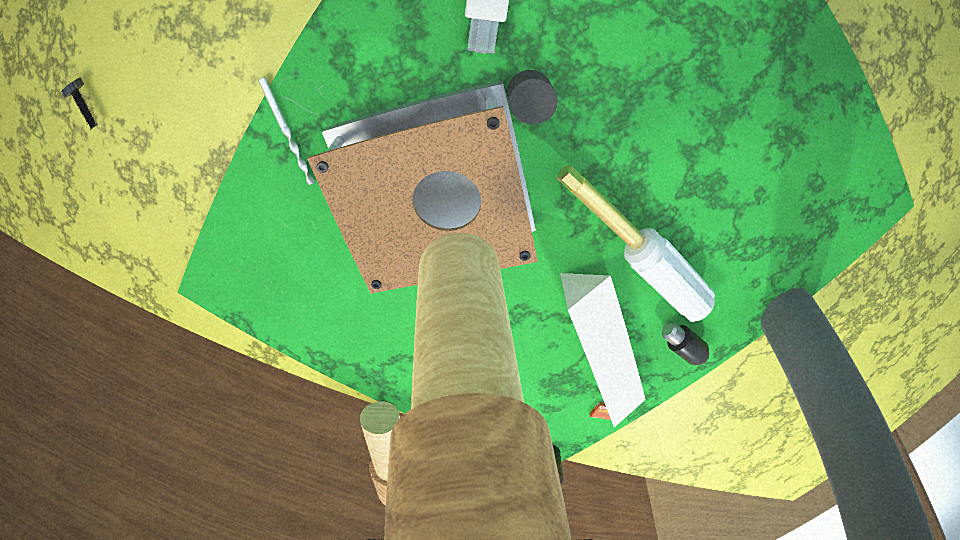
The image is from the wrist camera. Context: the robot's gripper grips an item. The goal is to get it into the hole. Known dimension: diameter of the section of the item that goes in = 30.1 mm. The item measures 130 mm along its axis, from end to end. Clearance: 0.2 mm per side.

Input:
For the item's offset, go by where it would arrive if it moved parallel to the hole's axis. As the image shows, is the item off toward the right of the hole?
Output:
Yes
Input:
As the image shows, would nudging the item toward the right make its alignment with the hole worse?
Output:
Yes
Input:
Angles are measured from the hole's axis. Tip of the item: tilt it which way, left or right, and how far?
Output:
4° to the right
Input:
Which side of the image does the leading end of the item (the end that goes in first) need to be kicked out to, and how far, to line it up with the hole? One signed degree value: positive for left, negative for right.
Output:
-4°
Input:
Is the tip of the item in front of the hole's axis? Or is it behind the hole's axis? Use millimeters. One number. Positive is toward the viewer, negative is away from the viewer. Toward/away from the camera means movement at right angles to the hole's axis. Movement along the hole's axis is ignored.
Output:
-4.4
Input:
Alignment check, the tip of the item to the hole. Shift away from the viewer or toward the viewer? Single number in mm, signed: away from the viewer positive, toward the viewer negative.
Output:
-4.4
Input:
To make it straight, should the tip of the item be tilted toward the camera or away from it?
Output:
The tip should be tilted 4° toward the camera.
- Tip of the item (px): (459, 267)
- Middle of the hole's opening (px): (446, 201)
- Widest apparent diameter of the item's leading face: 80 px
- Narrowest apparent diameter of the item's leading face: 66 px
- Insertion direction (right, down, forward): [0.00, -0.62, 0.79]
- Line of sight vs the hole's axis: 30 degrees
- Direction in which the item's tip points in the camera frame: [-0.07, -0.57, 0.82]
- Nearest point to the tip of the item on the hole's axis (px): (440, 256)
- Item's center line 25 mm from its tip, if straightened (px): (456, 313)
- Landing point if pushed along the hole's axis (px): (462, 211)
